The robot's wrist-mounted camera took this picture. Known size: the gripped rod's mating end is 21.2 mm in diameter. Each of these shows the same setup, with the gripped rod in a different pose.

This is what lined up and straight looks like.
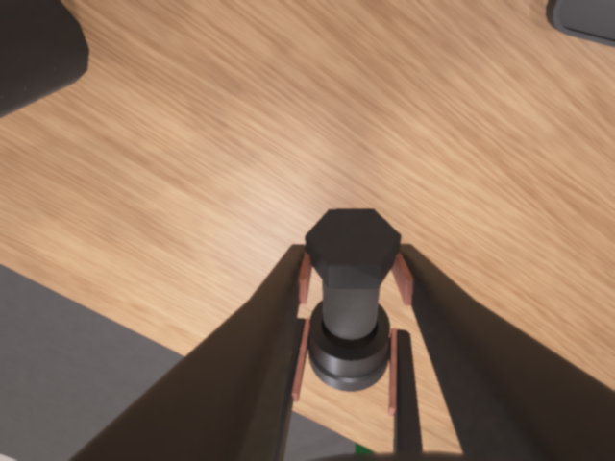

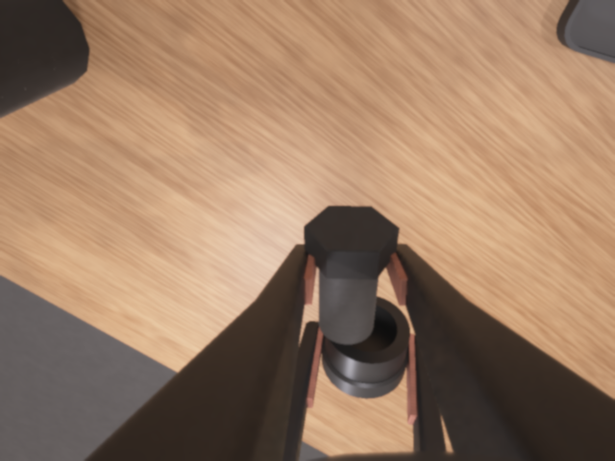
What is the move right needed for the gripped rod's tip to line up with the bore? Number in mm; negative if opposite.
8.6
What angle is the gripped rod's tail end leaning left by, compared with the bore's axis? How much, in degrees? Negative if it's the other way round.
1
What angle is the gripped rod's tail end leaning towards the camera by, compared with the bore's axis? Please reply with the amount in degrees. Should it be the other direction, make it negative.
-6
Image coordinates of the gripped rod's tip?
(345, 322)

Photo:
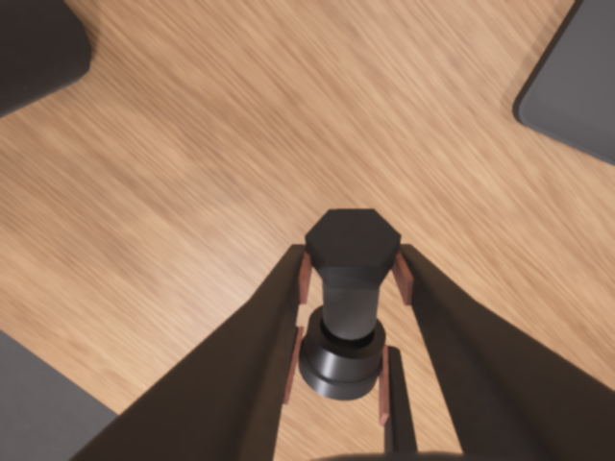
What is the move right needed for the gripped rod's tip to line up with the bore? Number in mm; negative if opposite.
0.1
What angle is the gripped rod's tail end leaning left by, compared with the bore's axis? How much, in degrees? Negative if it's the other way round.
7
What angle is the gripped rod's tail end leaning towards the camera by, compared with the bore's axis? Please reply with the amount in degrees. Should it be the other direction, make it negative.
15
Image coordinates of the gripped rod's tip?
(349, 316)

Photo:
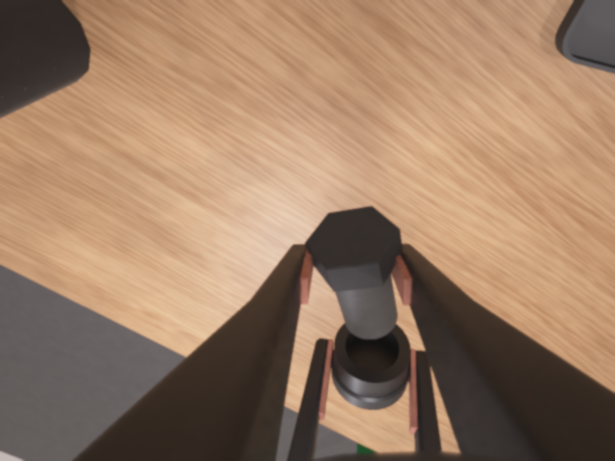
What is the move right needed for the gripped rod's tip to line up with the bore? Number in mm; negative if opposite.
2.0
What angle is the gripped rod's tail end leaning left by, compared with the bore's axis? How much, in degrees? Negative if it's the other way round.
11
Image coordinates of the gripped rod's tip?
(370, 315)

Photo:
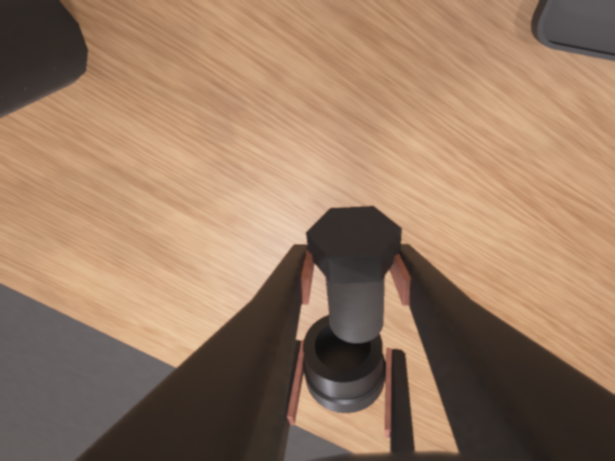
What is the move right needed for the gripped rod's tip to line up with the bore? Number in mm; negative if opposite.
-6.2
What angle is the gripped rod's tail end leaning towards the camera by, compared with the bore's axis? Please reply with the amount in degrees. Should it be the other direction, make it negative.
-4
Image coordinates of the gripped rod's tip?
(356, 320)
